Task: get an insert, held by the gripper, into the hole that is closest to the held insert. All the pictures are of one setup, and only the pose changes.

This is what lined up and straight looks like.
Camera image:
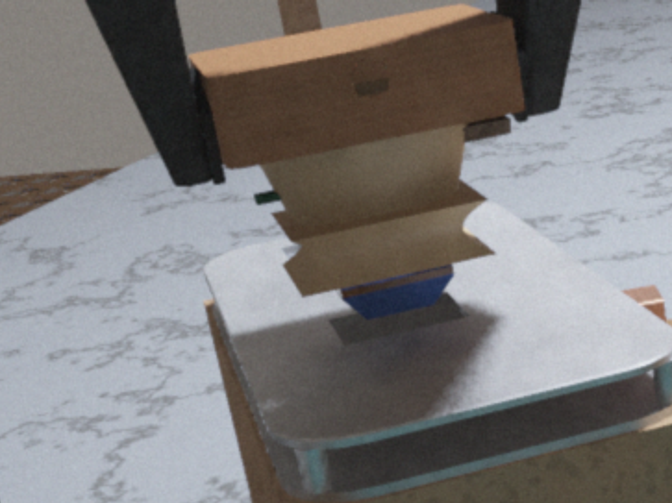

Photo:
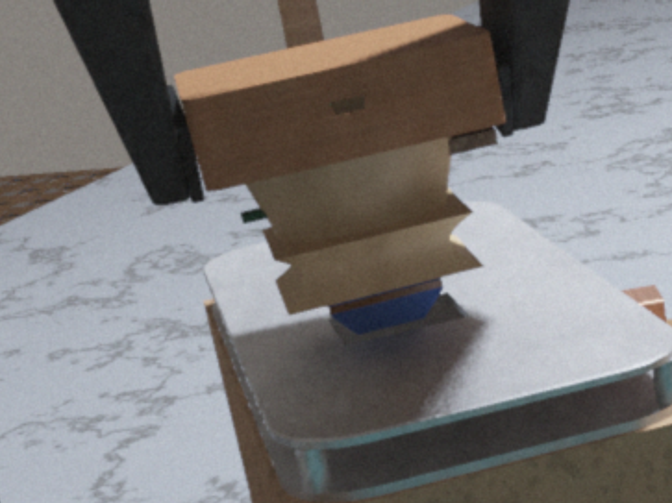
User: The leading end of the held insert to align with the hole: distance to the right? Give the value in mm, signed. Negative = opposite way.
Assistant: +2.1
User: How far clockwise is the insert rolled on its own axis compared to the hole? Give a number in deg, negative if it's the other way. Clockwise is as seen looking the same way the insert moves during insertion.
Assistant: +2
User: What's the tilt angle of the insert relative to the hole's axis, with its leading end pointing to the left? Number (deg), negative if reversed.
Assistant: -2
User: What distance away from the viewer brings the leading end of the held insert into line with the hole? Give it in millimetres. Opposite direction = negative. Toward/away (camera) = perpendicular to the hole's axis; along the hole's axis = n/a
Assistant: +1.4
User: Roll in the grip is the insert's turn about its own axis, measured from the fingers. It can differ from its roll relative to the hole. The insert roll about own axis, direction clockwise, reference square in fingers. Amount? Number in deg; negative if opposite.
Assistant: +4
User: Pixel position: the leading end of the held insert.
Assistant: (387, 320)
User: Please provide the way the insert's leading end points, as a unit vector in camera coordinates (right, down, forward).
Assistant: [0.18, 0.90, 0.39]

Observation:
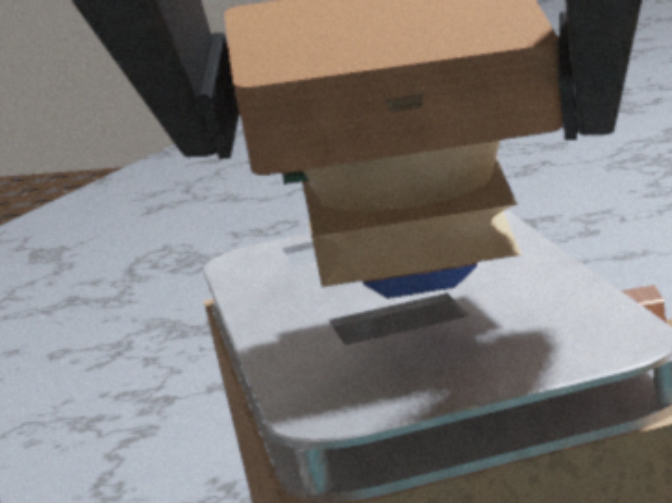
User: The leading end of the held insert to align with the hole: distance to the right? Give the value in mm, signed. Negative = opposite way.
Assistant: -5.2
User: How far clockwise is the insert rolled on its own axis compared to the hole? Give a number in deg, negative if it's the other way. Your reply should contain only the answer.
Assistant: +6
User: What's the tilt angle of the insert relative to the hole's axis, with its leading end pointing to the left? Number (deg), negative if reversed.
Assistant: +3
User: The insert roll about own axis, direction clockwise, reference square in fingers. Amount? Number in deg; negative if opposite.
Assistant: -15
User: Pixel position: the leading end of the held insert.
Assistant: (417, 281)
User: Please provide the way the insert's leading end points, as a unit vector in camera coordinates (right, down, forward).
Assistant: [0.06, 0.80, 0.59]

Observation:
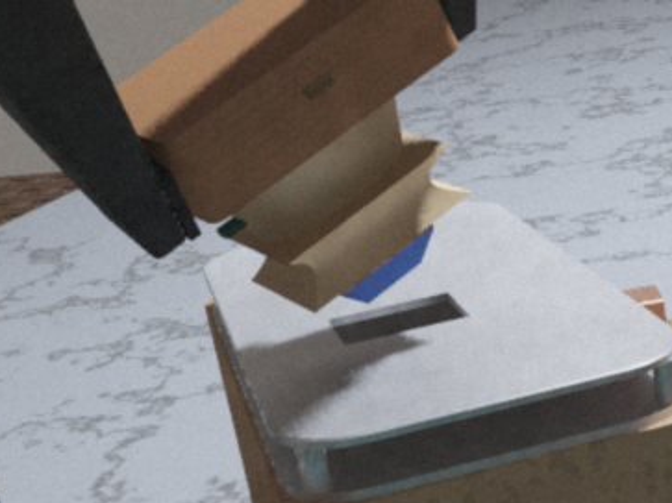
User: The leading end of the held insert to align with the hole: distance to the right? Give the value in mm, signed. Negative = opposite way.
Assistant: +1.5
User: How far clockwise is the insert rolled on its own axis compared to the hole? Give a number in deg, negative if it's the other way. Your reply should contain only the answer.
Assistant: -17
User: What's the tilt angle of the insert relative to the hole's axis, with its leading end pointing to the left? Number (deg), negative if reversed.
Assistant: -17
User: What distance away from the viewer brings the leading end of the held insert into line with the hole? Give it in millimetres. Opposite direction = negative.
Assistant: +6.3
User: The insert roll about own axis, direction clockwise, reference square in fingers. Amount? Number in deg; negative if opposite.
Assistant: 0
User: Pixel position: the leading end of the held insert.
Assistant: (382, 277)
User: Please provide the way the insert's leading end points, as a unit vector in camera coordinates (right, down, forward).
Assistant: [0.38, 0.73, 0.57]

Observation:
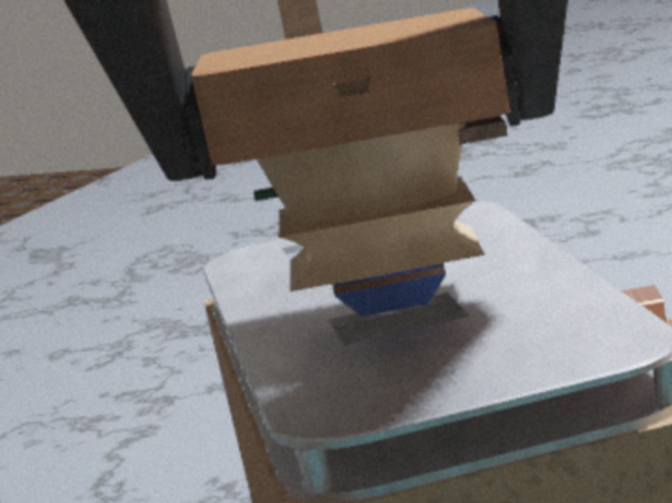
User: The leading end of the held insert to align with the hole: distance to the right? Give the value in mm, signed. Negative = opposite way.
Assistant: +0.4
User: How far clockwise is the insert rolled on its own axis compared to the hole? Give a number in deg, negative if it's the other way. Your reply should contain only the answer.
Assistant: +8
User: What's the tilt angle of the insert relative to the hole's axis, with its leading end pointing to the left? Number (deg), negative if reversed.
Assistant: 0
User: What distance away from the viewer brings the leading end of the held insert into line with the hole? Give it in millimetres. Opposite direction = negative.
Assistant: -5.2
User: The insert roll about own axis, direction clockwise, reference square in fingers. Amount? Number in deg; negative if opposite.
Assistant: -2
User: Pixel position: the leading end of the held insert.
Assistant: (393, 304)
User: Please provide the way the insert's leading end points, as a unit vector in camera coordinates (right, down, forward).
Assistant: [0.15, 0.92, 0.36]

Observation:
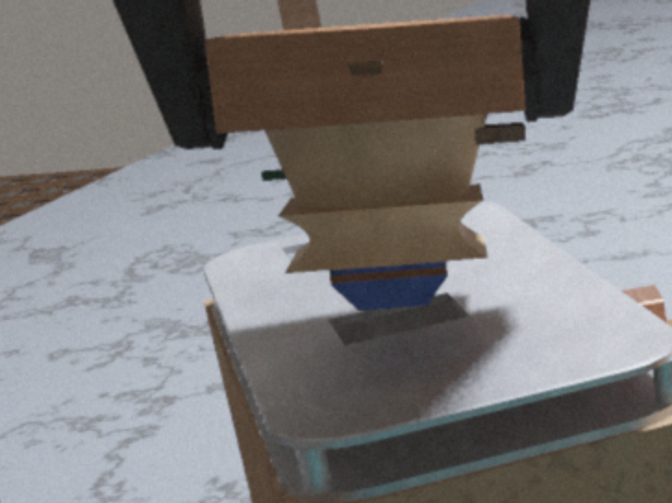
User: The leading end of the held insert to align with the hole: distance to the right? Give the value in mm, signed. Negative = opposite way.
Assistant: +0.3
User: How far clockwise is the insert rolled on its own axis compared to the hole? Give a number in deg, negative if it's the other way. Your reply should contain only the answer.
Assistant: +13
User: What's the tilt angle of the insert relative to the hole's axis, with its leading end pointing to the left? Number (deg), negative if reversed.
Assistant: +5
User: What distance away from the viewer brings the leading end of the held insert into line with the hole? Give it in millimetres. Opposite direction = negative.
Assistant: +3.3
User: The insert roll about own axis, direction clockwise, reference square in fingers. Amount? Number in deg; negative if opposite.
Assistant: 0
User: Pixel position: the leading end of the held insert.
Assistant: (393, 303)
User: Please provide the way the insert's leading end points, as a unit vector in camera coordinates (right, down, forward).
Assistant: [0.07, 0.96, 0.29]
